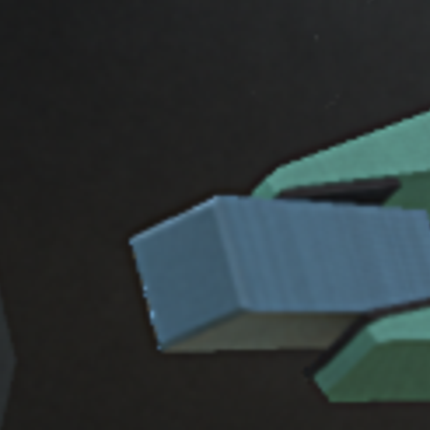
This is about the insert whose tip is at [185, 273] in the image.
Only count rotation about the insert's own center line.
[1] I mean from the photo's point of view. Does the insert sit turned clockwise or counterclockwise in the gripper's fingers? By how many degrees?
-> clockwise, 17°
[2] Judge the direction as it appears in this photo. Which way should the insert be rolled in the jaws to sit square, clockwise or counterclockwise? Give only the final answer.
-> counterclockwise
